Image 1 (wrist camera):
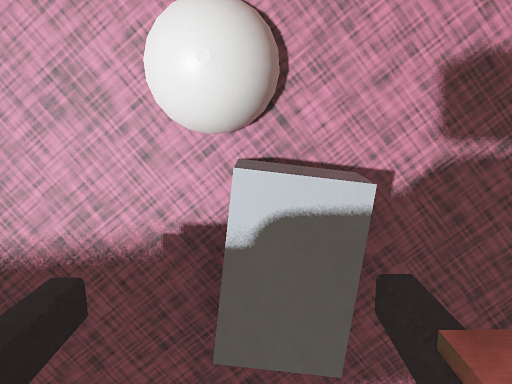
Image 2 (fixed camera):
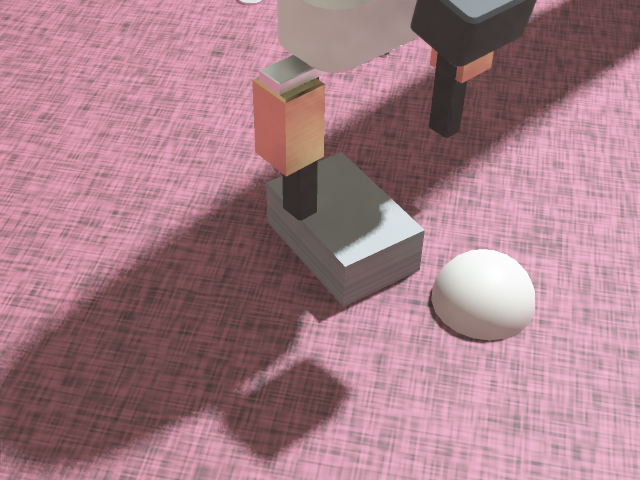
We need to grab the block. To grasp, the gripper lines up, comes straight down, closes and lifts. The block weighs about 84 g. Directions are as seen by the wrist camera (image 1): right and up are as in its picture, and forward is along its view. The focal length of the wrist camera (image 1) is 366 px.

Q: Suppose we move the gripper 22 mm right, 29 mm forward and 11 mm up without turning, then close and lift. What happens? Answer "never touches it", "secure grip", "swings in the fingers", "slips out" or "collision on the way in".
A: secure grip

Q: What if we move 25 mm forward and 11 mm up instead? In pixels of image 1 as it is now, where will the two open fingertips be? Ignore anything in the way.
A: [118, 249] and [352, 246]

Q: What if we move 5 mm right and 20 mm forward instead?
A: [127, 282] and [372, 279]
